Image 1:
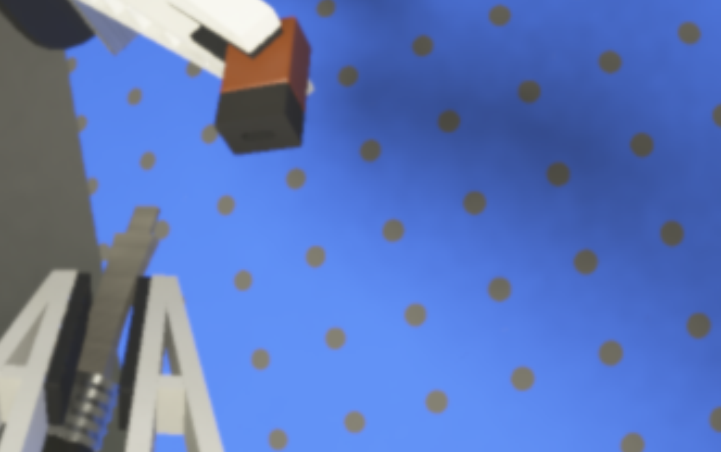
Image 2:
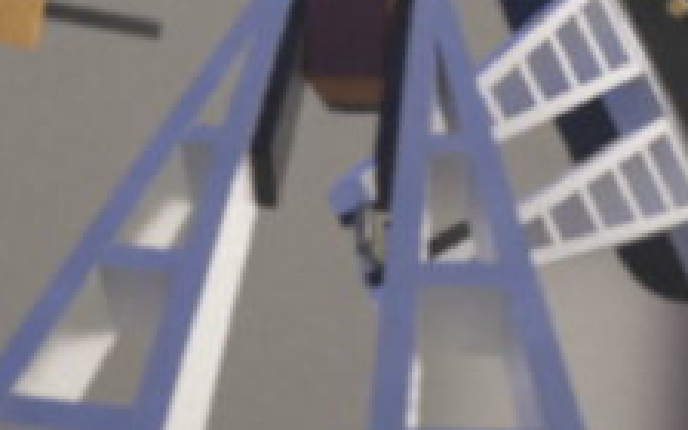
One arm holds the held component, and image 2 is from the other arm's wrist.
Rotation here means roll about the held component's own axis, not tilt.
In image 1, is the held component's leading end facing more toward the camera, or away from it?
Away
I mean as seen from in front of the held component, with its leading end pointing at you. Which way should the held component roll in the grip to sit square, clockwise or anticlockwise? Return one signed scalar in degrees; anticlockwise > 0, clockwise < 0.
26
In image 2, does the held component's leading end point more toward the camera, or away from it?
Toward
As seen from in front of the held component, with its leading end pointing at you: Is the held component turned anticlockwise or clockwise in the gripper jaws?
Clockwise
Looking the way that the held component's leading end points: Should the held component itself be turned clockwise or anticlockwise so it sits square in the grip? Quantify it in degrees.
Clockwise, 26 deg
